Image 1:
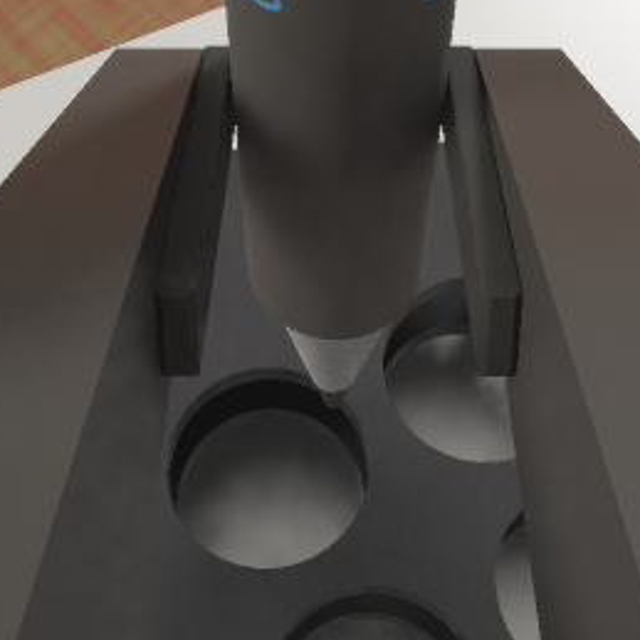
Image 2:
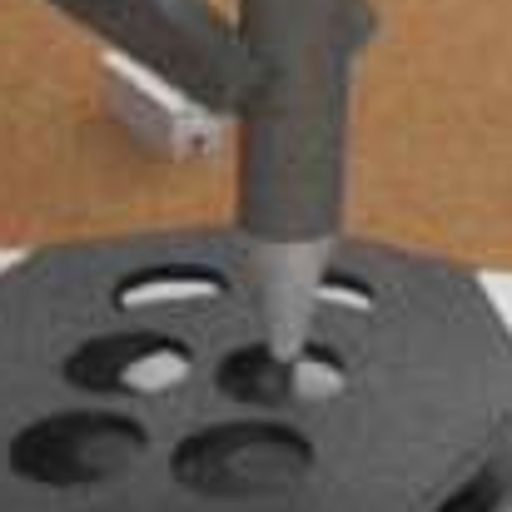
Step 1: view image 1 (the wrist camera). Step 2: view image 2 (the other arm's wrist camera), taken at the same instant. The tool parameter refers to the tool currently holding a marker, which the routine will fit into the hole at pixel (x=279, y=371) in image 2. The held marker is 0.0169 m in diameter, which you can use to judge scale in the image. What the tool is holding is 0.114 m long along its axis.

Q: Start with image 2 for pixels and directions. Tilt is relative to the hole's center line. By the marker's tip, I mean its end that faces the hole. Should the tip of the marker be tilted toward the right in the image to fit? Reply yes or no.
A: yes

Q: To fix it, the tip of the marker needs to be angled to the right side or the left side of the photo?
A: It needs to be angled to the right side.

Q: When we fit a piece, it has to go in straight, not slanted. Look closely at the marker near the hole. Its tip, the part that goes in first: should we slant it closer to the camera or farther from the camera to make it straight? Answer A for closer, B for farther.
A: A

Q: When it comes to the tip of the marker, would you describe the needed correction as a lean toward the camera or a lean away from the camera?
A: Toward

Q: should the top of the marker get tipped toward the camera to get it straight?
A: no

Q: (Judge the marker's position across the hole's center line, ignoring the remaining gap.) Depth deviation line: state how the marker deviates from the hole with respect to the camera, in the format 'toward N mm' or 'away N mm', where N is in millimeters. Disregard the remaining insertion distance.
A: toward 10.1 mm

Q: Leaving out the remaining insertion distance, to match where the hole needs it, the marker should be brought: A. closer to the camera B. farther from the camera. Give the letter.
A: B

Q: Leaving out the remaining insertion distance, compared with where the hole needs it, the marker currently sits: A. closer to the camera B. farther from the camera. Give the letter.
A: A
